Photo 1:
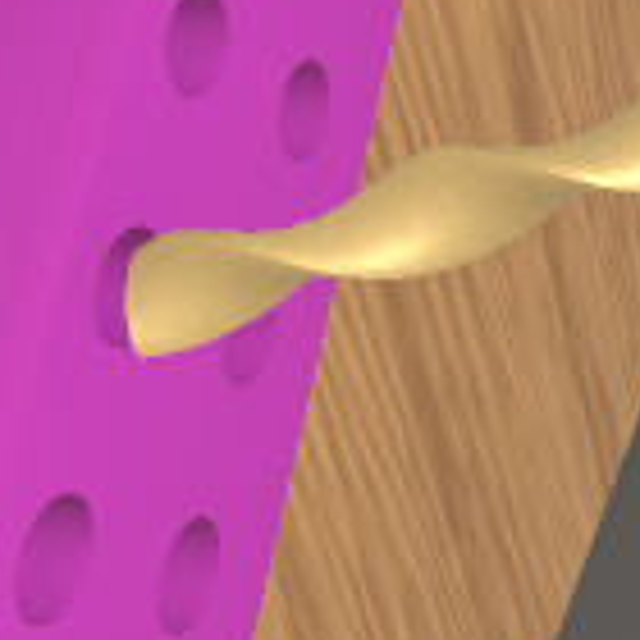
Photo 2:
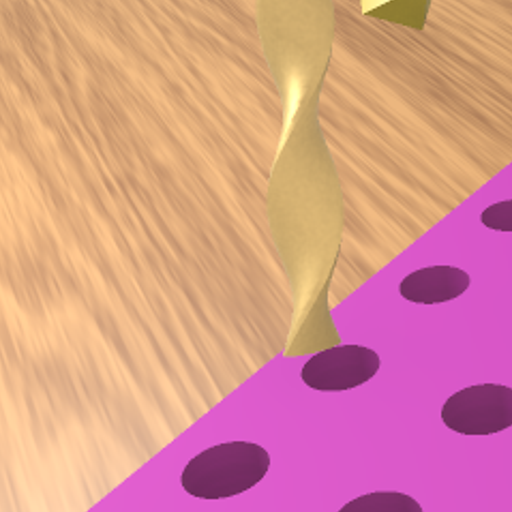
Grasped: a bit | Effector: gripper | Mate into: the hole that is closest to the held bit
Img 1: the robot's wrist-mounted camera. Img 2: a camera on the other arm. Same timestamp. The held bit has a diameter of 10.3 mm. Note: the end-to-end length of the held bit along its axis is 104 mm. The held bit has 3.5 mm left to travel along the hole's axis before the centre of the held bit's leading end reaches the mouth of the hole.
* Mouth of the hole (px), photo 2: [340, 367]
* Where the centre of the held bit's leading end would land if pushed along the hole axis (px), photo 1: [107, 298]
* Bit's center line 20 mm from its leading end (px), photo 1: [342, 239]
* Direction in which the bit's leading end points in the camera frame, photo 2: [0.03, 0.99, 0.11]
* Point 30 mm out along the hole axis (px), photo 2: [305, 175]
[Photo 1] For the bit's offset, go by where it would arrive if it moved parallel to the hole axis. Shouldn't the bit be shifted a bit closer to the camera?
No
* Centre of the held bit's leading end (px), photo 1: [143, 301]
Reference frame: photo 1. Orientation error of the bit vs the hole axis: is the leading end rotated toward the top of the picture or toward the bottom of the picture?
Down
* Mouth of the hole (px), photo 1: [130, 286]
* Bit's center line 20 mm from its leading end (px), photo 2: [305, 203]
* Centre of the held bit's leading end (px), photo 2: [312, 348]
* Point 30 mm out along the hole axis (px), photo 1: [440, 317]
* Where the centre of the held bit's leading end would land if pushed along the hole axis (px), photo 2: [316, 368]
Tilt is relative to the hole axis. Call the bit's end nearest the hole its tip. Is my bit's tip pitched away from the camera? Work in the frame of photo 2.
No.
